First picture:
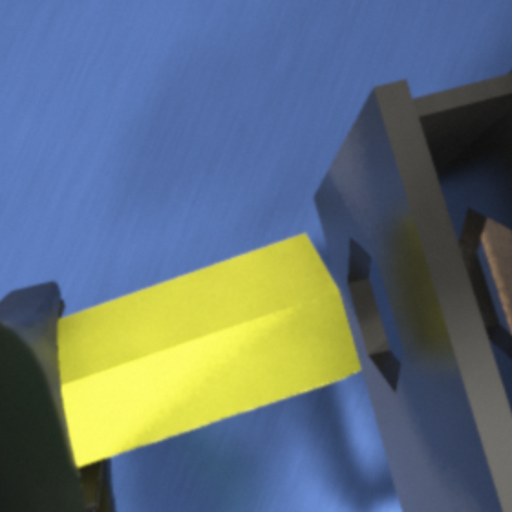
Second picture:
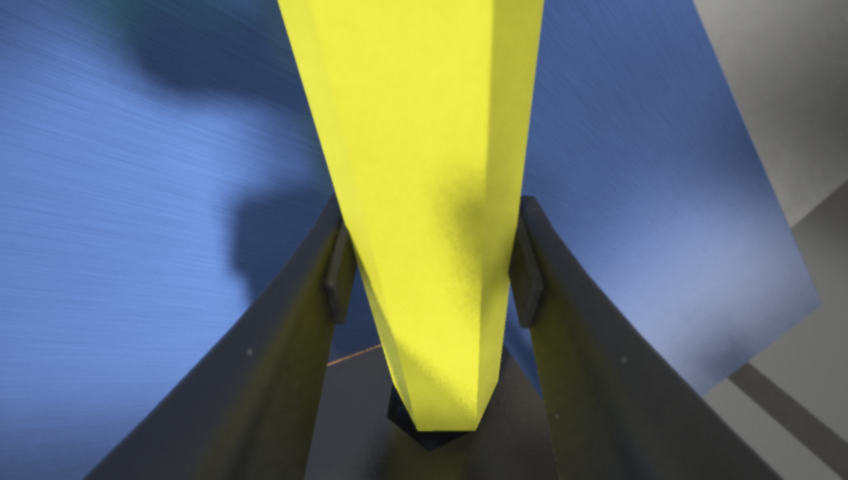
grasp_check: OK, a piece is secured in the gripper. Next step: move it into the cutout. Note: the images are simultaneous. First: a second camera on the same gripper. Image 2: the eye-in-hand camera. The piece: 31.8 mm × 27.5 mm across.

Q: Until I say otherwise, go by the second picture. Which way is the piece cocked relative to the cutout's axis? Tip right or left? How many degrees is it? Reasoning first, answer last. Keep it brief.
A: Tip at [445, 381]
50 mm back along its center line: [435, 272]
If it were straight, that would be at [455, 265]
The difference has a component of 20.0 px left
At about 4.71 px/mm, that's 20.0 / 4.71 = 4.2 mm
Its back end leans asin(4.2 / 50) = 5° that way, so its tip points right
=> Right, 5°

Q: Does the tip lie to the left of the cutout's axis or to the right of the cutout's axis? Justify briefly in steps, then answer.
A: Tip at [445, 381], cutout at [434, 396]
Gap along the axis ≈ 8.2 mm
Pushed straight in, it lands at [444, 394]
Its miss has a component of 9.8 px right
Scale that way ≈ 3.15 px/mm
Offset = 9.8 / 3.15 = 3.1 mm
=> Right

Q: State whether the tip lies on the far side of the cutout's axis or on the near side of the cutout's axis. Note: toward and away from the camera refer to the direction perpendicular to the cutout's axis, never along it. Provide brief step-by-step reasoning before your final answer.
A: The second picture: tip at [445, 381], cutout at [434, 396]
The first picture: tip at [327, 307], cutout at [372, 313]
Let g be the gap along the axis, d the offset away from the second picture's camera, and s the offset to the right in the second picture
s ≈ 3.1 mm
In the second picture it looks 4.3 mm out along the axis: 0.43 g + 0.9 d - 0.03 s = 4.3
In the first picture it looks 7.8 mm out along the axis: 0.97 g + 0.21 d - 0.11 s = 7.8
Solving: g = 8.2 mm, d = 1.0 mm
=> Far side

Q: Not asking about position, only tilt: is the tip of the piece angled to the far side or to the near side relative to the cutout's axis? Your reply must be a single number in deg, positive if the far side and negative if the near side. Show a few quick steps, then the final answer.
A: If it were straight, the piece would be seen about 28° from end-on
It's seen about 25° from end-on
Its back end leans 28 - 25 = 3° to the near side, so its tip points to the far side
=> 3
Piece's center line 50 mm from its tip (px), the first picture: [89, 388]
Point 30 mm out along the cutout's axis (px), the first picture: [223, 348]
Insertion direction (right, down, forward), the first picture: [0.97, -0.24, -0.07]
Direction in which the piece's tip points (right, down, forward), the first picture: [0.94, -0.33, -0.06]
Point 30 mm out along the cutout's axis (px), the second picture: [436, 342]
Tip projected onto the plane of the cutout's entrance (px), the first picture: [368, 297]
